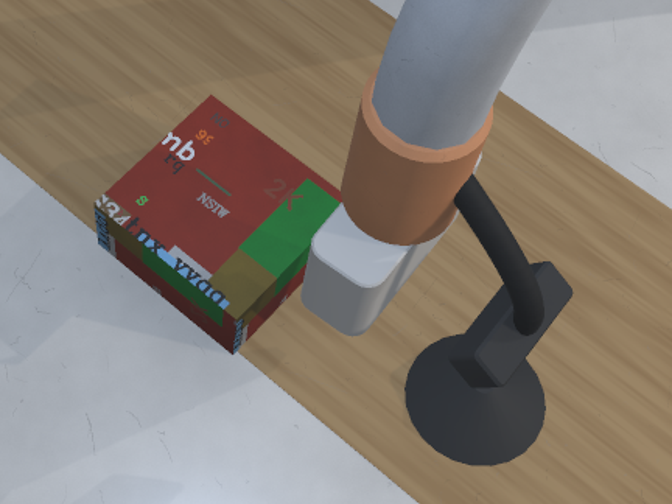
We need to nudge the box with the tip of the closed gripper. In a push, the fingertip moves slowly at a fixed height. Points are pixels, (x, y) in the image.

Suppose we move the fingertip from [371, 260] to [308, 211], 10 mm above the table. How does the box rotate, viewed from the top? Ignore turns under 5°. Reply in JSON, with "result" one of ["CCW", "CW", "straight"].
{"result": "CCW"}
